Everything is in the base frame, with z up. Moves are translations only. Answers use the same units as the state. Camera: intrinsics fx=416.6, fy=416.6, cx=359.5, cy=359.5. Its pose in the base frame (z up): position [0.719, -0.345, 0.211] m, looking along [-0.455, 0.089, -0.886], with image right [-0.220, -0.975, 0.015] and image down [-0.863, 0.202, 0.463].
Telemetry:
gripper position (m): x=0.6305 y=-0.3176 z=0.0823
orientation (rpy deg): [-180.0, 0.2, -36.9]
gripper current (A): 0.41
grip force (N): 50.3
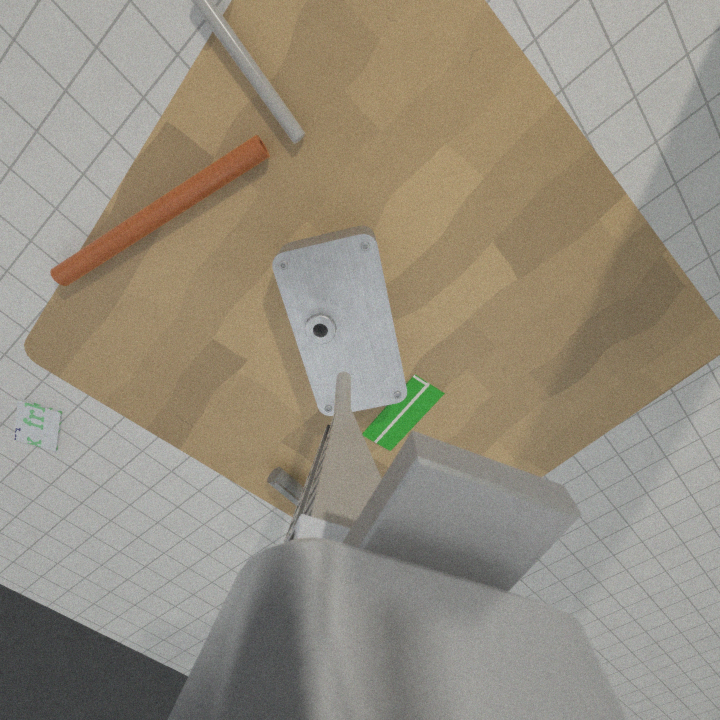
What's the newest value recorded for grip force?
50.3 N
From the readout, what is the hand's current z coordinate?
0.0823
